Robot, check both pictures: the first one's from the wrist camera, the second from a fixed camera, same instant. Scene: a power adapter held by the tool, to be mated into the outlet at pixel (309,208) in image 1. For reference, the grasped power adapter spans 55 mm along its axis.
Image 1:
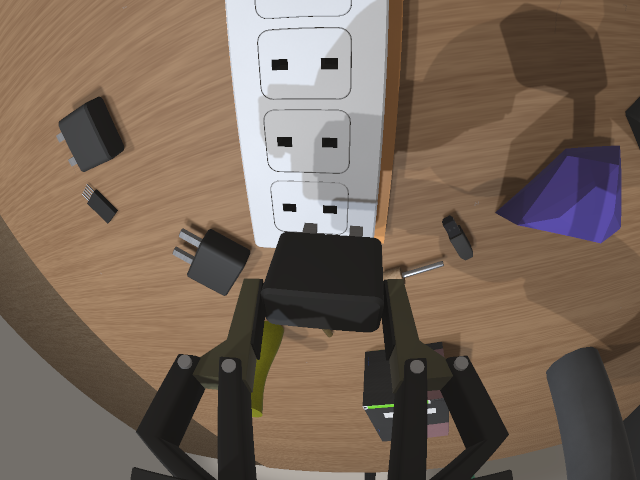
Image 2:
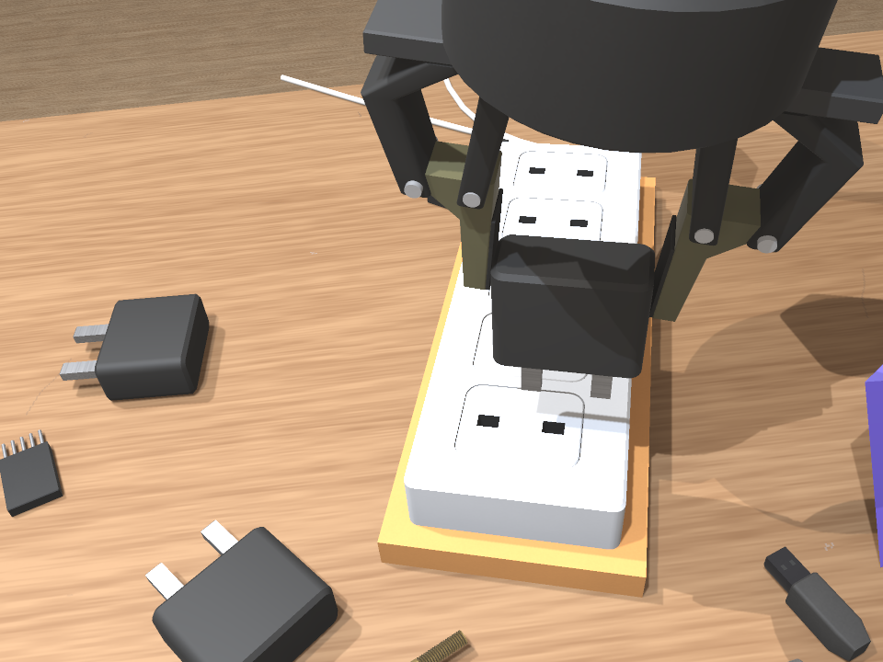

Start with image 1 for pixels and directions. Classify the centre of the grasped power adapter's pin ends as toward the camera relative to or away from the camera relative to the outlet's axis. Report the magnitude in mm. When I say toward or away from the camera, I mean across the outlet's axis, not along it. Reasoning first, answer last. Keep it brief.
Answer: Image 1: tip at (333, 227), outlet at (309, 208)
Image 2: tip at (565, 390), outlet at (520, 424)
Let g be the gap along the axis, d the offset away from image 1's camera, and s the offset to the right in image 1
s ≈ 13.9 mm
In image 1 it looks 5.8 mm out along the axis: 0.55 g + 0.83 d - 0.06 s = 5.8
In image 2 it looks 10.8 mm out along the axis: 0.64 g - 0.73 d - 0.23 s = 10.8
Solving: g = 17.6 mm, d = -3.7 mm
Answer: toward, 3.7 mm
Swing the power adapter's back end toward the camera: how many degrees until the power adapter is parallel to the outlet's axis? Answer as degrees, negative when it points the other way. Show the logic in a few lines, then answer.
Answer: Tip at (333, 227)
50 mm back along its center line: (322, 305)
If it were straight, that would be at (322, 305)
The difference has a component of 0.0 px toward the camera
At about 1.73 px/mm, that's 0.0 / 1.73 = 0.0 mm
Its back end leans asin(0.0 / 50) = 0° that way
Answer: 0
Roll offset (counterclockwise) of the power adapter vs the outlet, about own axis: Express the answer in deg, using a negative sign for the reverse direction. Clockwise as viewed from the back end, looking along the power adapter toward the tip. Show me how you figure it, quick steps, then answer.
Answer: Across its tip, its midline runs from (304, 225) to (362, 229)
Matched to the outlet, that would run from (305, 225) to (362, 228)
So it's rolled about 1° clockwise
Answer: -1
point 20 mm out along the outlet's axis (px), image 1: (303, 230)
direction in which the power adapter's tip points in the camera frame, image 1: [0.12, -0.61, 0.78]
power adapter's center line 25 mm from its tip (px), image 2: (569, 335)
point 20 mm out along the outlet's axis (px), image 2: (520, 384)
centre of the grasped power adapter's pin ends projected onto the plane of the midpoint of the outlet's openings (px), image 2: (563, 426)
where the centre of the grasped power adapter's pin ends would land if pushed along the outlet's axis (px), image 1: (336, 208)
